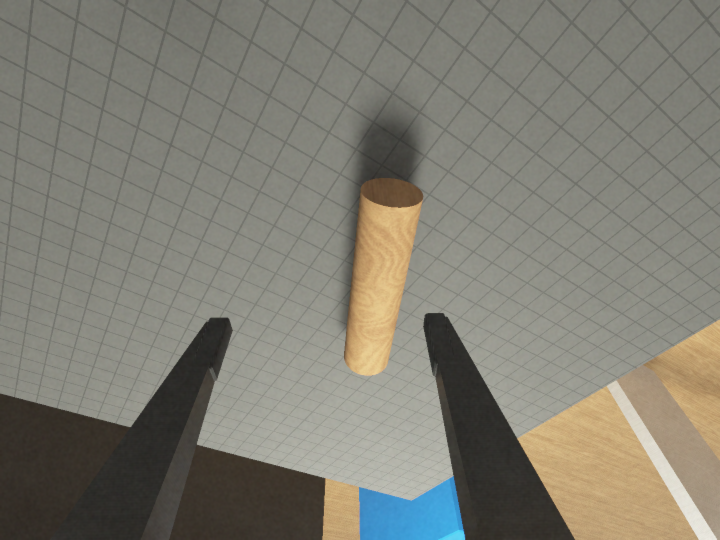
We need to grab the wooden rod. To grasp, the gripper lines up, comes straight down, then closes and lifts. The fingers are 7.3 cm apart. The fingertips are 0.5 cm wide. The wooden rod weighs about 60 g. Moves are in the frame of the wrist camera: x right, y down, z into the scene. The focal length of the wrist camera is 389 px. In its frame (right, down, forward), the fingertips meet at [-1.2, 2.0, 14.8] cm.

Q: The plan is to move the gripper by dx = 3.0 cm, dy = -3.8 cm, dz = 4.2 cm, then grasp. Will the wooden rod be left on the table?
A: Yes.
